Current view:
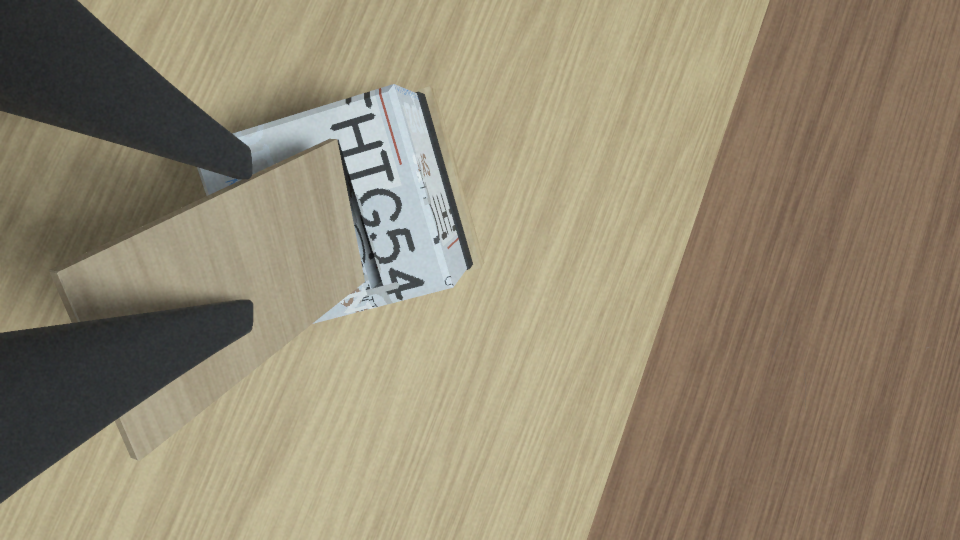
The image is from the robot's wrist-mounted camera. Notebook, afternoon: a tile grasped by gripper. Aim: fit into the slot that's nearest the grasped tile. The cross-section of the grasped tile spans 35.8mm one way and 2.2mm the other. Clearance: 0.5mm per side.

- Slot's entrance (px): (355, 215)
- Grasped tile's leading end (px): (348, 213)
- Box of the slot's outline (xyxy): [326, 139, 383, 288]
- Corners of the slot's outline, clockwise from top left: (326, 142), (338, 139), (383, 285), (371, 288)
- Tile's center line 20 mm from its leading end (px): (291, 249)
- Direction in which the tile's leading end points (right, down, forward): [0.43, -0.44, 0.78]
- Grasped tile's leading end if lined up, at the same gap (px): (348, 217)
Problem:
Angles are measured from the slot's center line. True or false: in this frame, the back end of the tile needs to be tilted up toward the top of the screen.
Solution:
True
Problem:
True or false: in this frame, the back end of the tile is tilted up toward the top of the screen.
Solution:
False
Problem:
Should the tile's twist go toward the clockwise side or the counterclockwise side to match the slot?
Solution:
counterclockwise
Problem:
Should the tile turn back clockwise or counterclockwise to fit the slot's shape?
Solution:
counterclockwise
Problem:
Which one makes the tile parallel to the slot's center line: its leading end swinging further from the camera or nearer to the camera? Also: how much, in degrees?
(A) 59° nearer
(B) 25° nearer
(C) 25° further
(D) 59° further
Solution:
C
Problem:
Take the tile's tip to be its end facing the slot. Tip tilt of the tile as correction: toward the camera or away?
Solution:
As correction, the tip should be tilted 25° away from the camera.
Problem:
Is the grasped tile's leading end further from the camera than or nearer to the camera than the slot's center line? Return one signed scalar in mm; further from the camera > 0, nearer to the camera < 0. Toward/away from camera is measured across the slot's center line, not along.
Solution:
-0.4
